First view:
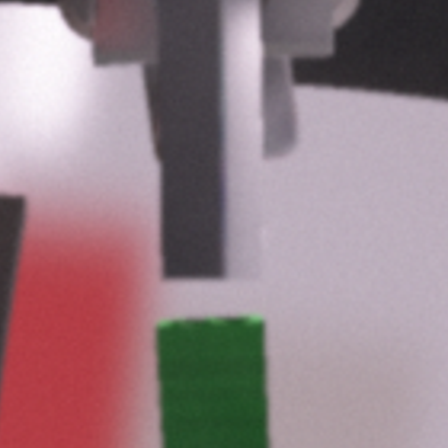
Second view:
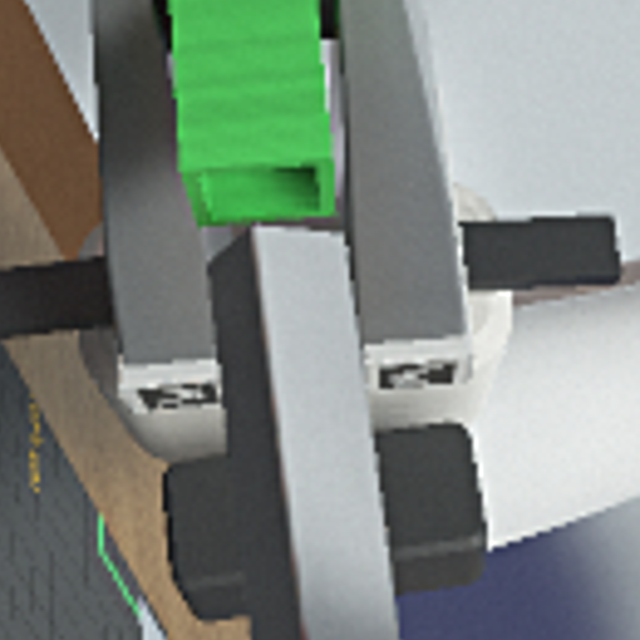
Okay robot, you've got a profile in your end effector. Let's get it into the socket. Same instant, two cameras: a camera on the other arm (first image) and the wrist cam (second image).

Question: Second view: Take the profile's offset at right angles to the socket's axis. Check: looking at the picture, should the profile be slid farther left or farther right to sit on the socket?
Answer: Farther left
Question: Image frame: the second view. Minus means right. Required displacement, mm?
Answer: 0.7 mm
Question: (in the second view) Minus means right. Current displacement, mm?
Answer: -0.7 mm
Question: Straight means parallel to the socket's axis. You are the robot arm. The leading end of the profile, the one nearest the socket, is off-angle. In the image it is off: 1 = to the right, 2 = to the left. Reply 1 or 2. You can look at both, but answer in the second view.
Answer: 2
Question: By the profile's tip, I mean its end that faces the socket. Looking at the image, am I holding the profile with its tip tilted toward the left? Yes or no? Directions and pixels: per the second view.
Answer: Yes
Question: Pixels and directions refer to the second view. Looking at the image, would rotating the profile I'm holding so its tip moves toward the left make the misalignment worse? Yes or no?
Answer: Yes
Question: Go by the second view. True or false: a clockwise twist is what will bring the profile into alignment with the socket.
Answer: False
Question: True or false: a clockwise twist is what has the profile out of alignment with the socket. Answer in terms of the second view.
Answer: True
